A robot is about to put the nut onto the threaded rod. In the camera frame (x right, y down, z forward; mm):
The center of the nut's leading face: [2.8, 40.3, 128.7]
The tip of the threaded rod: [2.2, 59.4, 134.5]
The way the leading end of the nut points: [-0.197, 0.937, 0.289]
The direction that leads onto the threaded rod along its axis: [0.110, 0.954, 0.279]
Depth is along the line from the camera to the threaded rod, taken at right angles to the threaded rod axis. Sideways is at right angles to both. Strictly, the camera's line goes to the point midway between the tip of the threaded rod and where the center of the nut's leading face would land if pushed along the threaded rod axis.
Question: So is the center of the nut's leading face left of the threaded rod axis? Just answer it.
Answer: No

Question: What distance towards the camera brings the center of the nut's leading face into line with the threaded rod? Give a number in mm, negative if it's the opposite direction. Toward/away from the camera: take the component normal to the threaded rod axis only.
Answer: -0.4

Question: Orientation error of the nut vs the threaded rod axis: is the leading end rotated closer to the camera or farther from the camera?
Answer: Farther

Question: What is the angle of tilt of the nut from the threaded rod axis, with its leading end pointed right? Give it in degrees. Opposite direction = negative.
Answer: -18
